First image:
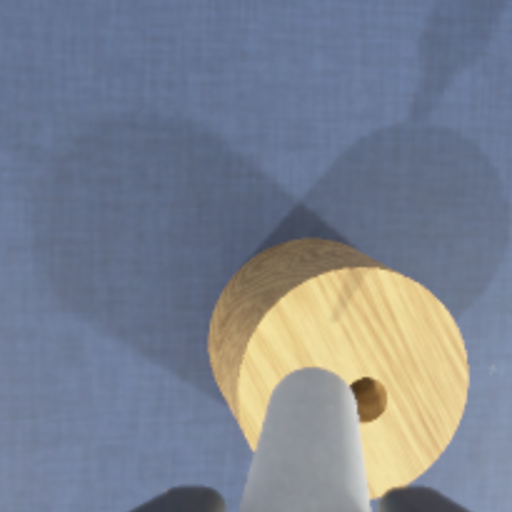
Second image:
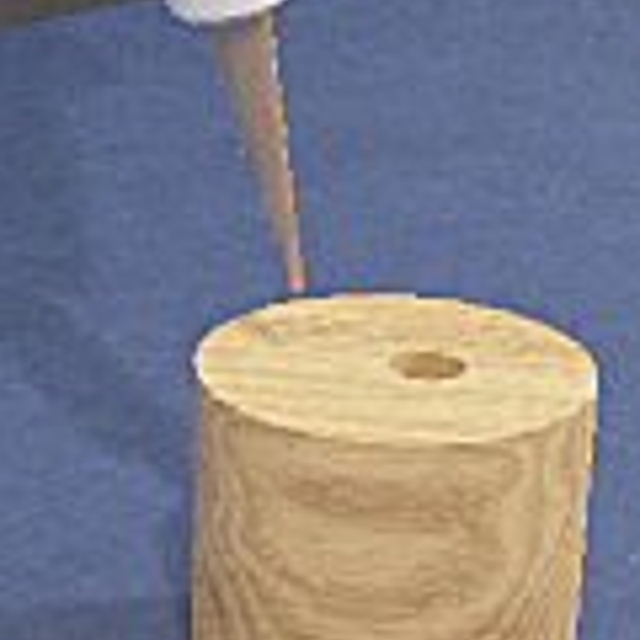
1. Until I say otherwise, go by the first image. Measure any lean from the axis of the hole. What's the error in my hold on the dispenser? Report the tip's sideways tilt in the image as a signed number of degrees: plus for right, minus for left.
14°

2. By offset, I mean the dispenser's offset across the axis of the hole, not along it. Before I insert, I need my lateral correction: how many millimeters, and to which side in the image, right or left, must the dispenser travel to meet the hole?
11.8 mm, right

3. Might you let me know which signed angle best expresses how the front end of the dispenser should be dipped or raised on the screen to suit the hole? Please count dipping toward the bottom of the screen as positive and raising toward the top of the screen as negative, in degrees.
-5°

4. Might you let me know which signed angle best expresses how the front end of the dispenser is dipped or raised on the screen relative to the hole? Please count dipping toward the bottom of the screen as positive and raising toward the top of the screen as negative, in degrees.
+5°

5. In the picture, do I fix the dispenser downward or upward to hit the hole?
Fix it downward in the picture.
